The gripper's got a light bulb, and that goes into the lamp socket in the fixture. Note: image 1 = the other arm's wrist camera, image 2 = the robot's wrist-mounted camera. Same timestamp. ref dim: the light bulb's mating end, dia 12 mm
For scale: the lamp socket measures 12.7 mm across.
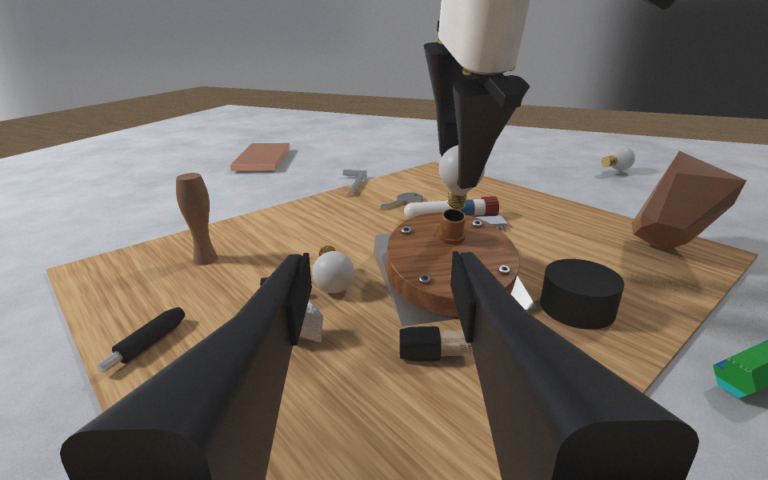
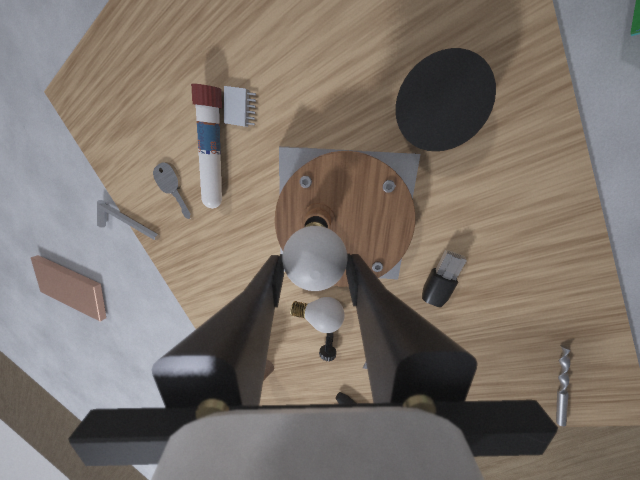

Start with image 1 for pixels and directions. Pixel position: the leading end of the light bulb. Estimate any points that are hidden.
[456, 204]
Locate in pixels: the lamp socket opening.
[454, 215]
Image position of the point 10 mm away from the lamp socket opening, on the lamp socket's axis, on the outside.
[456, 202]
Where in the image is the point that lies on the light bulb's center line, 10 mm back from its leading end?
[458, 191]
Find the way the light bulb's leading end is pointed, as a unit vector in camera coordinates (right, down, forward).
[-0.02, 0.70, 0.71]
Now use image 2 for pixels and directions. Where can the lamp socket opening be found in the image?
[316, 227]
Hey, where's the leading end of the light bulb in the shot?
[314, 232]
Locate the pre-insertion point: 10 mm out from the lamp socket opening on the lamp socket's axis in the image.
[314, 233]
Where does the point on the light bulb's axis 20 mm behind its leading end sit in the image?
[314, 250]
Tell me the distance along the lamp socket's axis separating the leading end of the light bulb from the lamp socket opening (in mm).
8.7
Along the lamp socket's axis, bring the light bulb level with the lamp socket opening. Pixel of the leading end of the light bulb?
[316, 227]
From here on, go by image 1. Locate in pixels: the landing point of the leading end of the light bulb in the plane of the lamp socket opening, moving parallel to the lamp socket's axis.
[454, 215]
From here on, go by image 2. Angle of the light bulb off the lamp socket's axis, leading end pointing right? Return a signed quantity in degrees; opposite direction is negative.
-6
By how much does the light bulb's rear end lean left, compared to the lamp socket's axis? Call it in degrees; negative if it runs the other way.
-6
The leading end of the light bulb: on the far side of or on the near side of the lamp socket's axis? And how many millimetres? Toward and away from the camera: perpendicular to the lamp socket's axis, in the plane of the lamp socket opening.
0.1 mm to the near side
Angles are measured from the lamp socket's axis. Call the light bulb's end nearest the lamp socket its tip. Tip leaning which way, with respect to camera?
Toward the camera.
